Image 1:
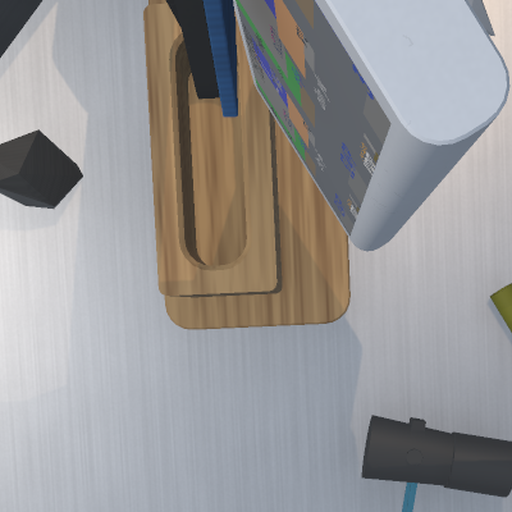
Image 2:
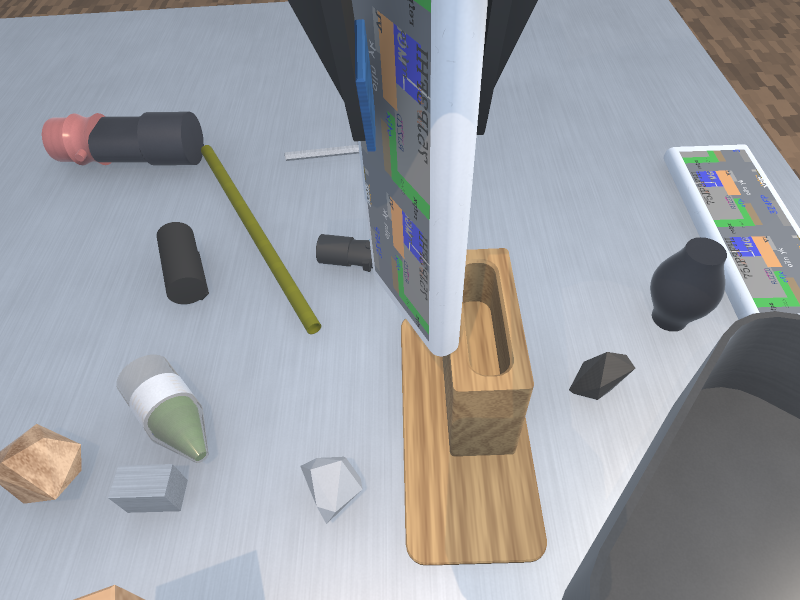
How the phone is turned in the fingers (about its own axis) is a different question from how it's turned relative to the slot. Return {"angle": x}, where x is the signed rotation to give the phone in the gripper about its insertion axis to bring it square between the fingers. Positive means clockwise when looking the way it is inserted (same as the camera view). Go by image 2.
{"angle": 30}
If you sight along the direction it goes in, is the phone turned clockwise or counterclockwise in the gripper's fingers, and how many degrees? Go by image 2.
Counterclockwise, 30 degrees
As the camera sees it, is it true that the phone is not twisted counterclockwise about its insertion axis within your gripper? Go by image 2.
No
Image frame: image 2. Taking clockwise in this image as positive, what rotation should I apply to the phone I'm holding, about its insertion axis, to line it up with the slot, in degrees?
+30°
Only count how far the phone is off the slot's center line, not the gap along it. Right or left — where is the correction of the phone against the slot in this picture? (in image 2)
Right
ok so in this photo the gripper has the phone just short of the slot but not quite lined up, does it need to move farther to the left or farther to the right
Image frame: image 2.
farther to the right
